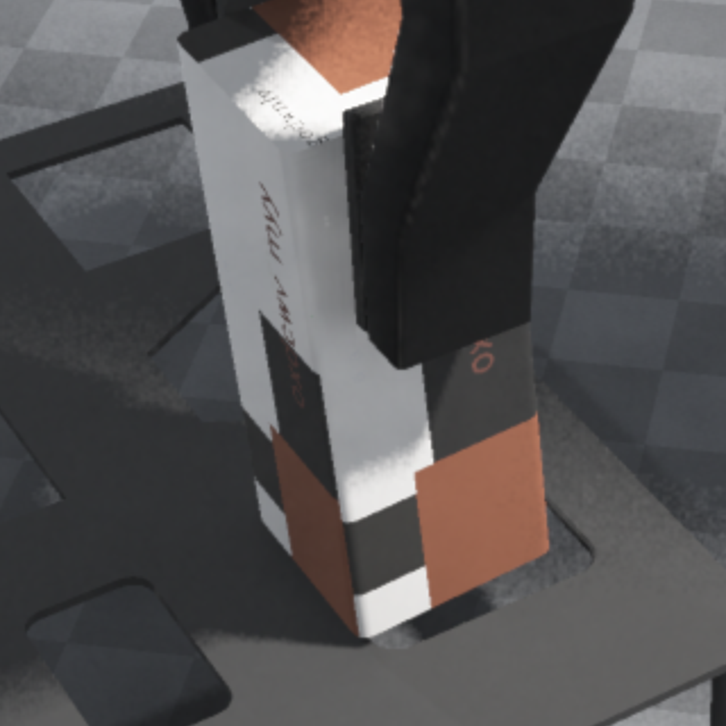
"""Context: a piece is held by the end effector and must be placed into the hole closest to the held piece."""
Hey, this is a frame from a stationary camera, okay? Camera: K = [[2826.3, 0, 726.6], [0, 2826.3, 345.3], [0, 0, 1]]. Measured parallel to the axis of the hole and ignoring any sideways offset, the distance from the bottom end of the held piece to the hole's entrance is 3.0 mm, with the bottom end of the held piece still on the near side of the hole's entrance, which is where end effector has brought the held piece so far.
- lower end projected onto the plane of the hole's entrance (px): [405, 547]
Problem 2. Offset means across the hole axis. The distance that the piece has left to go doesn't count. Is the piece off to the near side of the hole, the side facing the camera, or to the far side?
near
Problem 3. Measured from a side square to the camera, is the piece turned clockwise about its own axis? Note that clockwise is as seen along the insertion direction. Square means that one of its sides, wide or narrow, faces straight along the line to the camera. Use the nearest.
no
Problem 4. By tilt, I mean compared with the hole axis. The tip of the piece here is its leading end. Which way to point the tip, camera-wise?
Toward the camera.
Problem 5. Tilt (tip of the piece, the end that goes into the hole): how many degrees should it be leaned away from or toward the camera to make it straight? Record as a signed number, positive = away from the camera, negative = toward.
-2°
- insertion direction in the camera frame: [-0.03, 0.78, 0.62]
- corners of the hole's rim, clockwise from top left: [266, 509], [478, 424], [603, 560], [384, 655]
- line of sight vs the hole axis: 48°
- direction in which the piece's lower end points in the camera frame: [0.02, 0.76, 0.65]
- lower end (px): [404, 531]
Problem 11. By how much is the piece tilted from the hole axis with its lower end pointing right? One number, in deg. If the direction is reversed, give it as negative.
3
